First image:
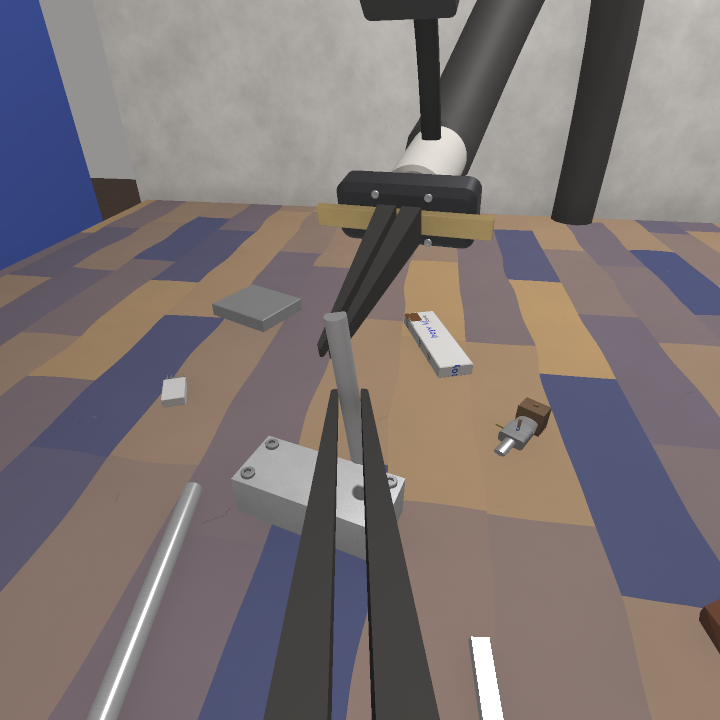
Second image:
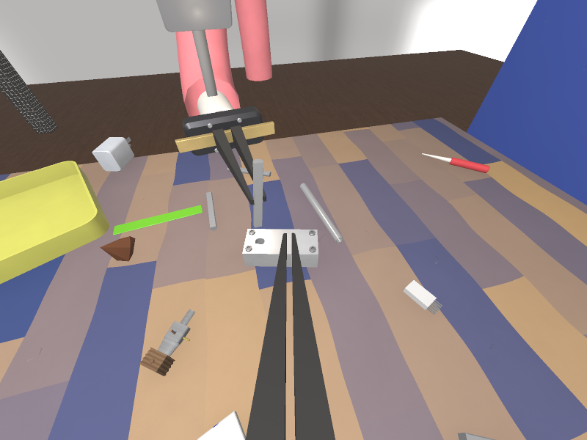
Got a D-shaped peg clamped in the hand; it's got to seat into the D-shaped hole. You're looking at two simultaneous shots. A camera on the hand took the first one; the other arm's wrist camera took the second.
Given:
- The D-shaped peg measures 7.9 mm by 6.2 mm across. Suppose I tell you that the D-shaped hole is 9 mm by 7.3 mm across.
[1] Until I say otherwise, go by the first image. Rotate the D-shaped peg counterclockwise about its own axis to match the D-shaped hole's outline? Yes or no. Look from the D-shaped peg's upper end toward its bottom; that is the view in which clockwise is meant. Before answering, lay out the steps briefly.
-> Across its bottom, its midline runs from (350, 458) to (369, 456)
Matched to the D-shaped hole, that would run from (351, 455) to (368, 458)
So it's rolled about 24° counterclockwise
So: no
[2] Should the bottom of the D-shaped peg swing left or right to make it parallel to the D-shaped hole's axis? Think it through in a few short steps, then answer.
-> Bottom at (360, 457)
50 mm back along its center line: (342, 357)
If it were straight, that would be at (361, 355)
The difference has a component of 18.8 px left
At about 2.79 px/mm, that's 18.8 / 2.79 = 6.7 mm
Its upper end leans asin(6.7 / 50) = 8° that way, so its bottom points right
So: left
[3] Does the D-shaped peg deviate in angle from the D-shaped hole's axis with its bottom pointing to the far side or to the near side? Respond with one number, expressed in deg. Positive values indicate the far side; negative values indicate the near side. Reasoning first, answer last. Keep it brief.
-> Bottom at (360, 457)
50 mm back along its center line: (342, 357)
If it were straight, that would be at (361, 355)
The difference has a component of 0.9 px to the near side
At about 1.49 px/mm, that's 0.9 / 1.49 = 0.6 mm
Its upper end leans asin(0.6 / 50) = 1° that way, so its bottom points to the far side
So: 1
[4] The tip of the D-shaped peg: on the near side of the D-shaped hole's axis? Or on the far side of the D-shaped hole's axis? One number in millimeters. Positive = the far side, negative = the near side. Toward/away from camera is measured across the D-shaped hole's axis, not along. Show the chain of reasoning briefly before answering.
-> The first image: bottom at (360, 457), D-shaped hole at (362, 491)
The second image: bottom at (257, 225), D-shaped hole at (259, 241)
Let g be the gap along the axis, d the offset away from the first image's camera, and s the offset to the right in the first image
s ≈ -1.2 mm
In the first image it looks 13.9 mm out along the axis: 0.66 g + 0.75 d = 13.9
In the second image it looks 15.1 mm out along the axis: 0.64 g - 0.77 d - 0.09 s = 15.1
Solving: g = 22.2 mm, d = -1.0 mm
So: -1.0
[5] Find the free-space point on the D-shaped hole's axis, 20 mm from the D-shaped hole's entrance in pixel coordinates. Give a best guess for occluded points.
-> (363, 459)
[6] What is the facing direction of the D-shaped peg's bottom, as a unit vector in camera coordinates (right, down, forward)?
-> [0.13, 0.83, 0.55]
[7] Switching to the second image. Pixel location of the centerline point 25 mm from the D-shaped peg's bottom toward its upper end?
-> (258, 204)
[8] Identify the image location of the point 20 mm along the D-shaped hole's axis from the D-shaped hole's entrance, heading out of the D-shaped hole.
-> (257, 228)
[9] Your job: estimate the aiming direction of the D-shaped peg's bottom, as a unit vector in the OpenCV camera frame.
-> [-0.11, 0.73, 0.68]
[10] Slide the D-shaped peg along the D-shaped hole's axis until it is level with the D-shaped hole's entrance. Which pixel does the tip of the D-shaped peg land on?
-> (260, 240)
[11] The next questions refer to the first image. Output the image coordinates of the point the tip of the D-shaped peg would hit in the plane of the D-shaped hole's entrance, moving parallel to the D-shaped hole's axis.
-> (359, 493)
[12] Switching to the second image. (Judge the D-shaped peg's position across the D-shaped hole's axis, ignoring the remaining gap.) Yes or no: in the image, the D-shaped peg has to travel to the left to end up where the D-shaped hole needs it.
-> Yes
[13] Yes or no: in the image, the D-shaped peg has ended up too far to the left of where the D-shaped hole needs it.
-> No
